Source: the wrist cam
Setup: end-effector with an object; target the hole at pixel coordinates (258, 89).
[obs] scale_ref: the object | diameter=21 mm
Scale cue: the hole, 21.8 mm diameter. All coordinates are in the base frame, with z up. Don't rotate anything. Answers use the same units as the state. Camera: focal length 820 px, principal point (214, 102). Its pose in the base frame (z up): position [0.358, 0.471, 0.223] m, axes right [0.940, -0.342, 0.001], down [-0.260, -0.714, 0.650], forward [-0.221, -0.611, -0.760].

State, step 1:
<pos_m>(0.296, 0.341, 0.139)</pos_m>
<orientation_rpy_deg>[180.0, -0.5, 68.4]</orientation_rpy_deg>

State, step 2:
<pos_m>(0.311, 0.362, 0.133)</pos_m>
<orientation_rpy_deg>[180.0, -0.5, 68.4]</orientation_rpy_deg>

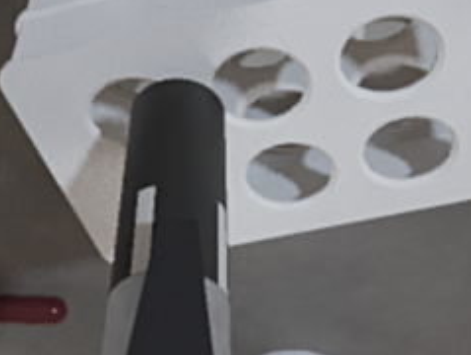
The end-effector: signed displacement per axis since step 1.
(0.015, 0.021, -0.006)
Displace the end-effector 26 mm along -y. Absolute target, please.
(0.311, 0.336, 0.133)
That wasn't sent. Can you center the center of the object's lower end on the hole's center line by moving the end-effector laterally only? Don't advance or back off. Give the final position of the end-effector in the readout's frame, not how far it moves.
(0.328, 0.356, 0.133)
